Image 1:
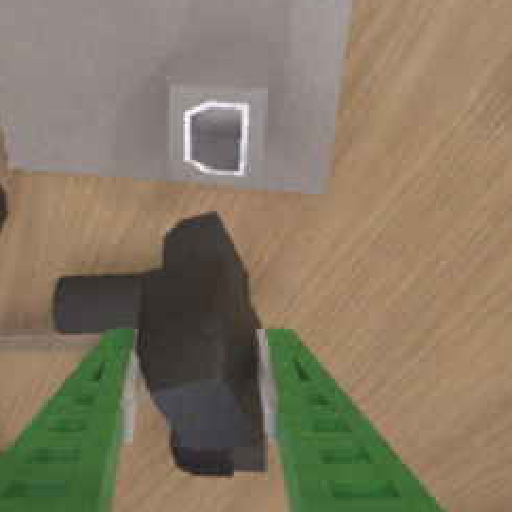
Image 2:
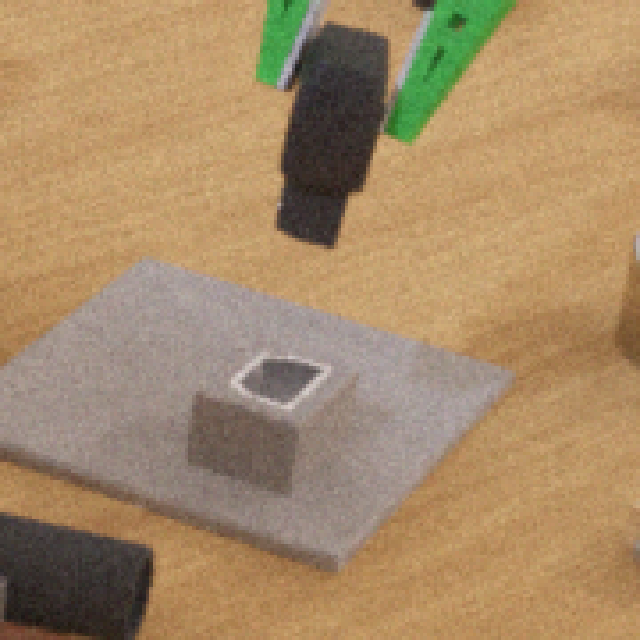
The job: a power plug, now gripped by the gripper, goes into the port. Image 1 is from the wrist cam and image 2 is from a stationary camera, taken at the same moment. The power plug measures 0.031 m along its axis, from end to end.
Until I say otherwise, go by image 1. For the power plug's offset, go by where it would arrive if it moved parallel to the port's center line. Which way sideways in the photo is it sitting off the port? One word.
right

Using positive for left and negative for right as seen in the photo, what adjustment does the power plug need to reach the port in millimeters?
+1.2 mm

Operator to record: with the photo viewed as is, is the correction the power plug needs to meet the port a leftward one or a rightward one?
Leftward

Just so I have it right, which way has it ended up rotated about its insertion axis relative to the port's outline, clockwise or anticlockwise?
Anticlockwise

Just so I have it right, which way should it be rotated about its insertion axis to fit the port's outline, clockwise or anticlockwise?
Clockwise

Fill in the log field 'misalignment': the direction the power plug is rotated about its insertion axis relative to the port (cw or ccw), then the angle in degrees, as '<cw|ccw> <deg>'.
ccw 21

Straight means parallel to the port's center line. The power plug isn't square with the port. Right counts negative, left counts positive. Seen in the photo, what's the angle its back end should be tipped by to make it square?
7°

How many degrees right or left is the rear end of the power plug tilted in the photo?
7° right.

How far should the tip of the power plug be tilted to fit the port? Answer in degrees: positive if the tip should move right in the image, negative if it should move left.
+7°
